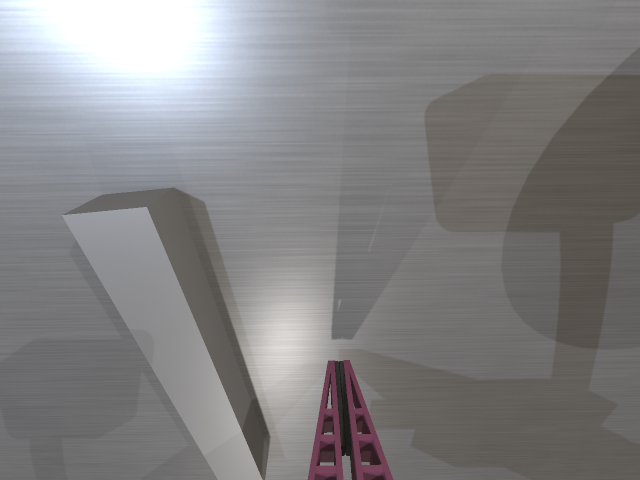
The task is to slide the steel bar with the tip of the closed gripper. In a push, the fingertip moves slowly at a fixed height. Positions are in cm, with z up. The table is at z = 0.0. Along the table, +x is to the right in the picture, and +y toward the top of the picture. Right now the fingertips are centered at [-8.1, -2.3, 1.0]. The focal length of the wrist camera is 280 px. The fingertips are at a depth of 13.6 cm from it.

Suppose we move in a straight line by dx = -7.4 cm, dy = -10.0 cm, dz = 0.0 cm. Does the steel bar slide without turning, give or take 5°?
No.
